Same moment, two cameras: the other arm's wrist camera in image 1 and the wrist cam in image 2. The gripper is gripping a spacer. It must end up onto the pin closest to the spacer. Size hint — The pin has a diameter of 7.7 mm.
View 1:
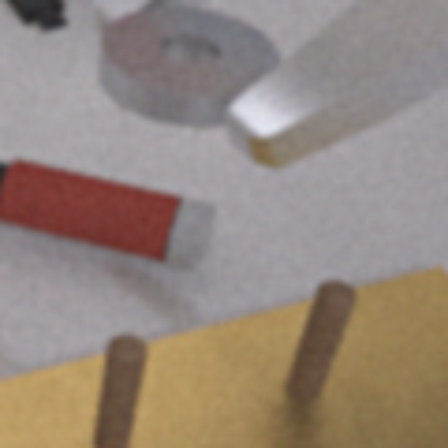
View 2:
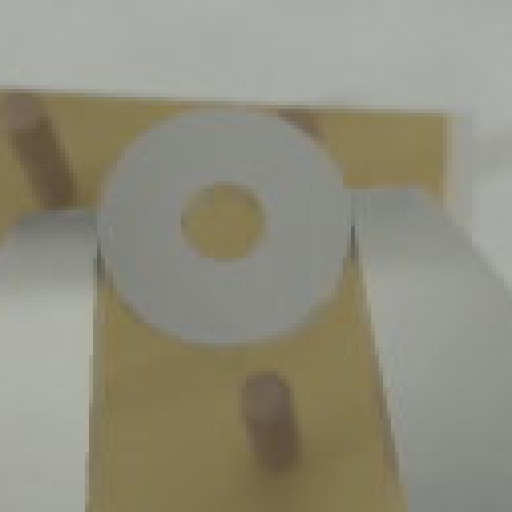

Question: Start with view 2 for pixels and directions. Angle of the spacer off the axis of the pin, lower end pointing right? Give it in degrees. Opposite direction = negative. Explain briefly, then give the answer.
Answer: Lower end at (224, 238)
10 mm back along its center line: (222, 206)
If it were straight, that would be at (216, 197)
The difference has a component of 5.0 px right
At about 10.12 px/mm, that's 5.0 / 10.12 = 0.5 mm
Its tail end leans asin(0.5 / 10) = 3° that way, so its lower end points left
So: -3
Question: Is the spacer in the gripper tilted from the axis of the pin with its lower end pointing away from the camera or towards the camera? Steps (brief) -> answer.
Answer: If it were straight, the spacer would be seen about 24° from end-on
It's seen about 19° from end-on
Its tail end leans 24 - 19 = 5° towards the camera, so its lower end points away from the camera
So: away
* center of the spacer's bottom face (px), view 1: (183, 81)
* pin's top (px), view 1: (128, 342)
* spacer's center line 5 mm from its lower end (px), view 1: (189, 50)
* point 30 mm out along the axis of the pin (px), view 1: (150, 219)
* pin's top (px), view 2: (265, 392)
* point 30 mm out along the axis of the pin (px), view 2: (249, 318)
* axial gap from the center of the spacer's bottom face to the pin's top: 57.3 mm
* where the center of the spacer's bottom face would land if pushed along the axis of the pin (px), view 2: (260, 400)
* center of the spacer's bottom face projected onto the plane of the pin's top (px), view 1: (135, 342)
